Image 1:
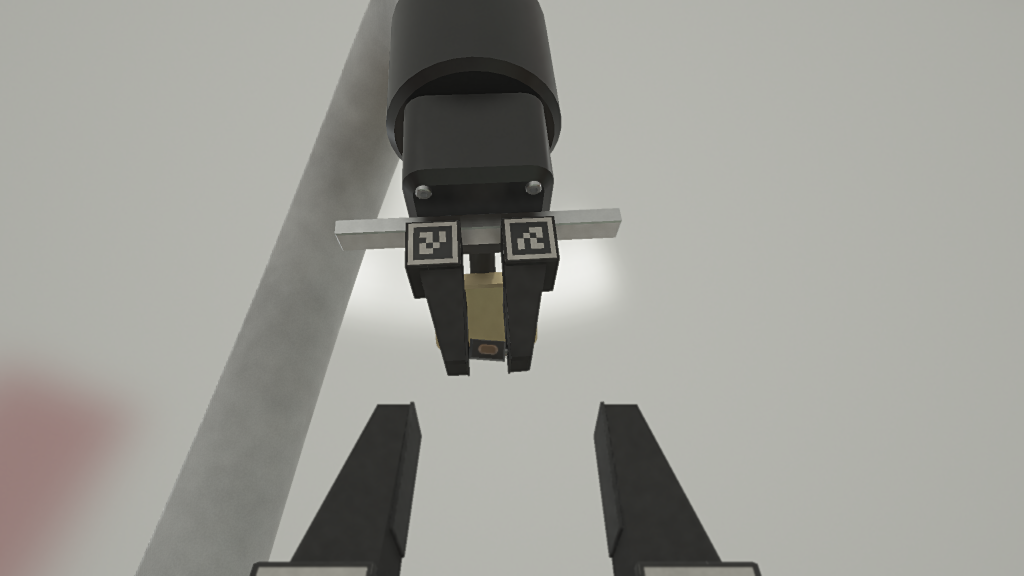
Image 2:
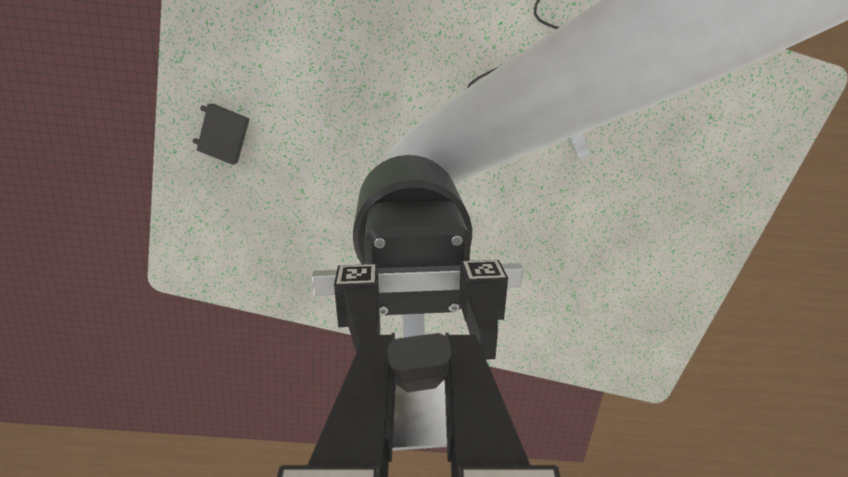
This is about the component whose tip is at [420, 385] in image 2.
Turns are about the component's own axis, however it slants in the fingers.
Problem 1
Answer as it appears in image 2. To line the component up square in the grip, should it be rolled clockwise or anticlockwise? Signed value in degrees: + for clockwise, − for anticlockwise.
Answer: +8
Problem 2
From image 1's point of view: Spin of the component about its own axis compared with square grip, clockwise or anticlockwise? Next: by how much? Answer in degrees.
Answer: clockwise, 8°
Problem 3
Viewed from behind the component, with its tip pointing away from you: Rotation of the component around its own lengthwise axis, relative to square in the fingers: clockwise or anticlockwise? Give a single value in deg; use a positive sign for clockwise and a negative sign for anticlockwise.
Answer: -8
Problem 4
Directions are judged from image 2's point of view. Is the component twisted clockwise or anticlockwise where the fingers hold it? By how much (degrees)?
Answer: anticlockwise, 8°
